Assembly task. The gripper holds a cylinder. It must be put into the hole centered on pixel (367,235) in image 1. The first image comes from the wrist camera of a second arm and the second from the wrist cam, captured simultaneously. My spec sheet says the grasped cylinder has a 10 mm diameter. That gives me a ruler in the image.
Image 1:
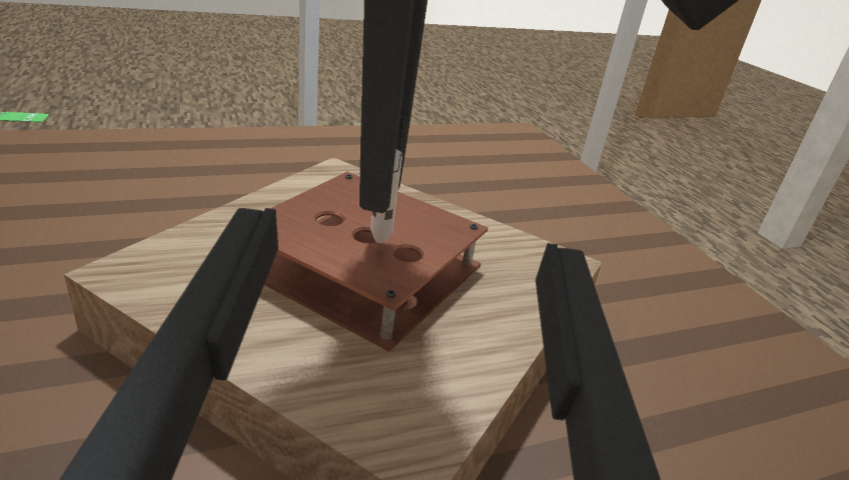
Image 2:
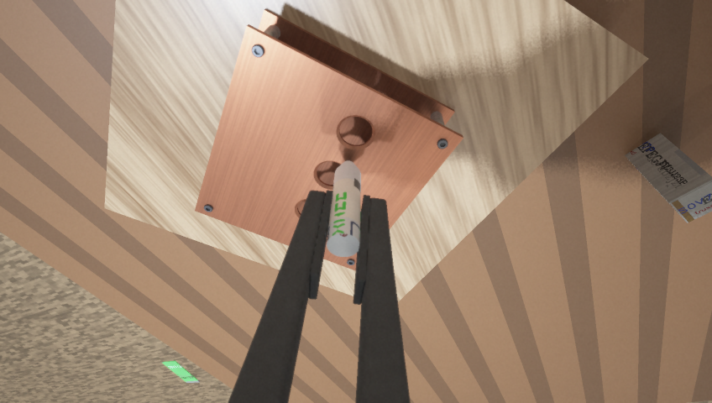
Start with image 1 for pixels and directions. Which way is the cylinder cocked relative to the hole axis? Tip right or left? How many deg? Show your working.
Tip at (380, 239)
10 mm back along its center line: (382, 221)
If it were straight, that would be at (382, 220)
The difference has a component of 0.3 px right
At about 2.28 px/mm, that's 0.3 / 2.28 = 0.1 mm
Its rear end leans asin(0.1 / 10) = 1° that way, so its tip points left
Final answer: 1° left

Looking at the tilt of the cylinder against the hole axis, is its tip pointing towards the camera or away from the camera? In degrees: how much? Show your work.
Tip at (380, 239)
10 mm back along its center line: (382, 221)
If it were straight, that would be at (382, 220)
The difference has a component of 0.5 px towards the camera
At about 1.13 px/mm, that's 0.5 / 1.13 = 0.4 mm
Its rear end leans asin(0.4 / 10) = 2° that way, so its tip points away from the camera
Final answer: 2° away

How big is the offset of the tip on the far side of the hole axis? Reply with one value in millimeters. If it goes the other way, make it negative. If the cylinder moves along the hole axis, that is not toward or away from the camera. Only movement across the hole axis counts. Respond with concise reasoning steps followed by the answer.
Image 1: tip at (380, 239), hole at (367, 235)
Image 2: tip at (348, 166), hole at (331, 175)
Let g be the gap along the axis, d the offset away from image 1's camera, and s the offset to the right in image 1
s ≈ 6.1 mm
In image 1 it looks -1.7 mm out along the axis: 0.85 g + 0.52 d - 0.01 s = -1.7
In image 2 it looks 5.9 mm across the axis (right is positive): -0.95 d - 0.31 s = 5.9
Solving: g = 3.1 mm, d = -8.2 mm
Final answer: -8.2
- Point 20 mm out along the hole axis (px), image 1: (370, 196)
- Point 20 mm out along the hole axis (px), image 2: (325, 207)
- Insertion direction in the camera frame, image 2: [0.06, -0.64, 0.77]
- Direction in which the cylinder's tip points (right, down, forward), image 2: [0.02, -0.63, 0.78]
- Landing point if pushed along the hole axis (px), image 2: (349, 162)
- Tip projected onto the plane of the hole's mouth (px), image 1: (379, 245)

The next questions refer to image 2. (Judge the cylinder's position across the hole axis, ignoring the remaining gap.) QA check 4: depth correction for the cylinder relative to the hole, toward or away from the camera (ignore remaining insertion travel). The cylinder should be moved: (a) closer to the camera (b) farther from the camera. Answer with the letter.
b

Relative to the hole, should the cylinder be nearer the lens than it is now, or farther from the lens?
Farther

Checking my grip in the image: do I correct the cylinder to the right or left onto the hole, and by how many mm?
Left, 6.1 mm

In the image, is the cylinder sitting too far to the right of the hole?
Yes
